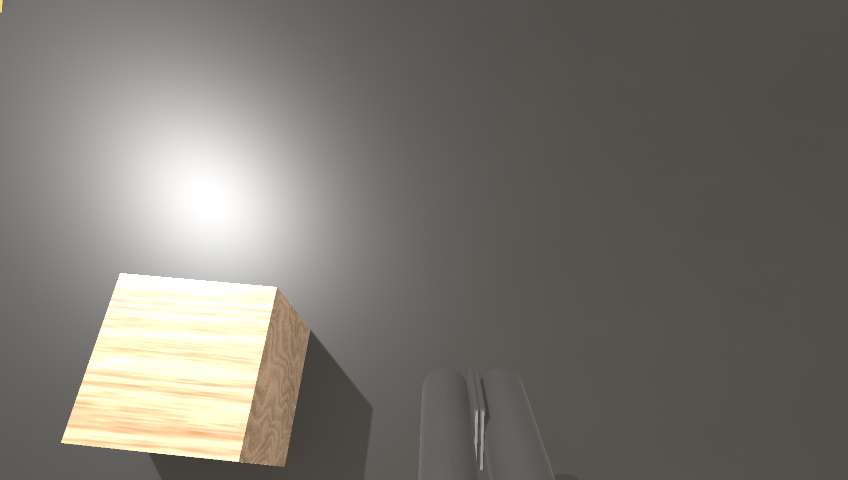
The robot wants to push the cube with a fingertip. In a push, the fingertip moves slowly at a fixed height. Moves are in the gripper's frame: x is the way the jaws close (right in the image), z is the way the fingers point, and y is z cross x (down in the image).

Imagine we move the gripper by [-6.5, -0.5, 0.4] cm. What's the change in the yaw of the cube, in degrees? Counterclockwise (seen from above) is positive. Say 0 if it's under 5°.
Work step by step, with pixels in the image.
The push goes from [472, 394] to [218, 366].
In the image, it goes mostly left.
The center of mass is at [207, 376]. Projected to the push's height, it's at [188, 367].
The push's line passes through the center of mass.
Pushing left, through the center of mass, slides it with almost no turn.
Answer: 0
